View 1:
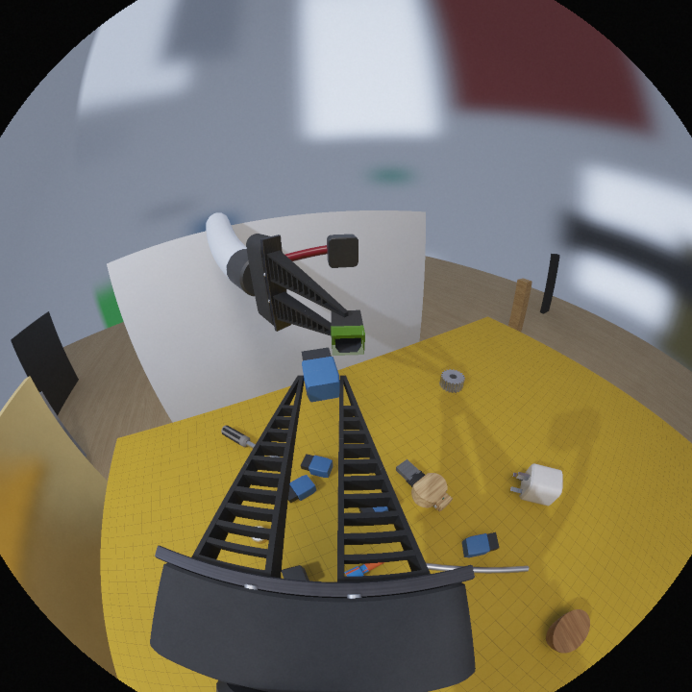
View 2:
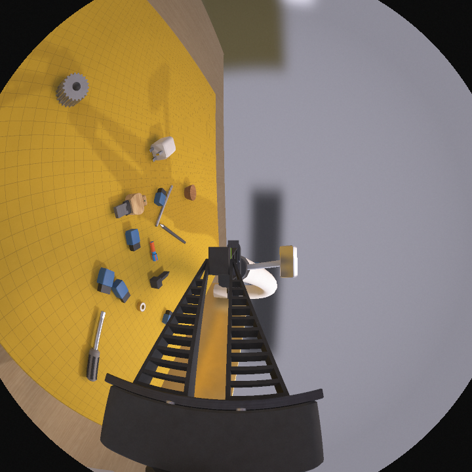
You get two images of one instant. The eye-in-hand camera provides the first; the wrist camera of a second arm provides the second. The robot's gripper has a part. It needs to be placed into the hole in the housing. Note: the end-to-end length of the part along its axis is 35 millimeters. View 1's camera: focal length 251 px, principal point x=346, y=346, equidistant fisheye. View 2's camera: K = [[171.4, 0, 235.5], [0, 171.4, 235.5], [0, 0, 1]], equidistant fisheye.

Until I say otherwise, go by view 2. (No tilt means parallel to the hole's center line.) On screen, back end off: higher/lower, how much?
Higher, 11°
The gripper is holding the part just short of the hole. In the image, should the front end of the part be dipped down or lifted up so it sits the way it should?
up
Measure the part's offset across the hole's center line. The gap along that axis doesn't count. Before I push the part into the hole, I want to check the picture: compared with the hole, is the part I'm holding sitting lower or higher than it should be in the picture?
lower
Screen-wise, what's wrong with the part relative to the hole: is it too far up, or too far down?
It's too far down on the screen.
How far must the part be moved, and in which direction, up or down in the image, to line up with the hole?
23.8 mm up
